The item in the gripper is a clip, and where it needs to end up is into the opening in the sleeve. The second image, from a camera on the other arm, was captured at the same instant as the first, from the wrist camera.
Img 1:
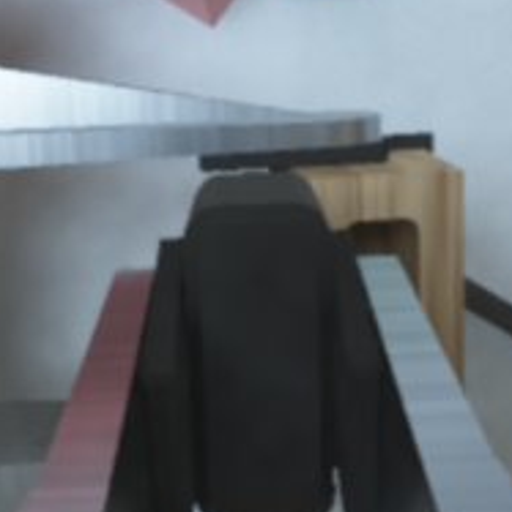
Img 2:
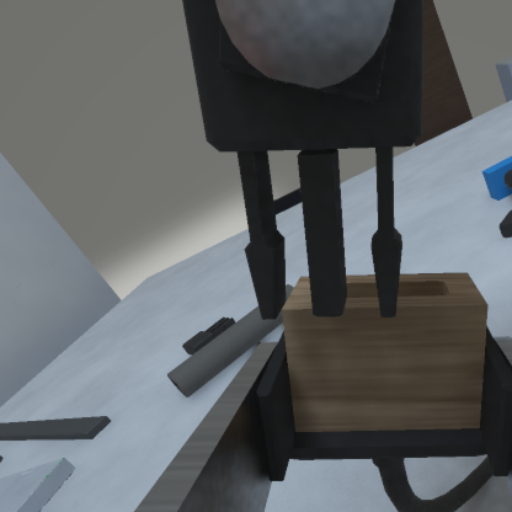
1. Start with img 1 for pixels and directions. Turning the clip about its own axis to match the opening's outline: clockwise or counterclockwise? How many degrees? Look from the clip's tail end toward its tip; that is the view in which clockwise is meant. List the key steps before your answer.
Across its tip, its midline runs from [223, 259] to [287, 257]
Matched to the opening, that would run from [223, 259] to [287, 256]
So it's rolled about 1° clockwise
Answer: Counterclockwise, 1°
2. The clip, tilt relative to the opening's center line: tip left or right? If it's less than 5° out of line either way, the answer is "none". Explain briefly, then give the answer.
Tip at [255, 258]
30 mm back along its center line: [260, 352]
If it were straight, that would be at [275, 353]
The difference has a component of 15.4 px left
At about 15.29 px/mm, that's 15.4 / 15.29 = 1.0 mm
Its tail end leans asin(1.0 / 30) = 2° that way, so its tip points right
Answer: none
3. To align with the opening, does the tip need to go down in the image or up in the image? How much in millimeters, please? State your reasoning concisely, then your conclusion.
Tip at [255, 258], opening at [383, 311]
Gap along the axis ≈ 1.5 mm
Pushed straight in, it lands at [254, 254]
Its miss has a component of 57.7 px up in the image
Scale that way ≈ 10.13 px/mm
Offset = 57.7 / 10.13 = 5.7 mm
Answer: Down, 5.7 mm
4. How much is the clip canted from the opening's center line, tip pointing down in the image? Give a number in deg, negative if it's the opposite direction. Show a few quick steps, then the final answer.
Tip at [255, 258]
30 mm back along its center line: [260, 352]
If it were straight, that would be at [275, 353]
The difference has a component of 0.8 px up in the image
At about 14.58 px/mm, that's 0.8 / 14.58 = 0.1 mm
Its tail end leans asin(0.1 / 30) = 0° that way
Answer: 0
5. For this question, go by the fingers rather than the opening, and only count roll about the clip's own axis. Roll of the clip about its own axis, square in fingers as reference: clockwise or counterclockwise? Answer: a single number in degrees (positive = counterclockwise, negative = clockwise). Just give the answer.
-1
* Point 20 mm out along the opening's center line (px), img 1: [426, 378]
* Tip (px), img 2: [331, 308]
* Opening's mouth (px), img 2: [384, 289]
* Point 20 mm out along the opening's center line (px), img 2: [380, 138]
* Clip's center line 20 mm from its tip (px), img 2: [316, 124]
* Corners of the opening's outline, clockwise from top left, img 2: [323, 283], [444, 280], [450, 295], [318, 298]
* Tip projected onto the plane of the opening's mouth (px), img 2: [332, 320]
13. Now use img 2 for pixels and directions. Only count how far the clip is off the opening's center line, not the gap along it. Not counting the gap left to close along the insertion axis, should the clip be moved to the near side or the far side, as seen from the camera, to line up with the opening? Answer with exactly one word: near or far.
far
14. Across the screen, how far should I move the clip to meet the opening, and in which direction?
7.0 mm to the right
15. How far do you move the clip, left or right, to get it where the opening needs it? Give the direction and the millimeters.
7.0 mm right
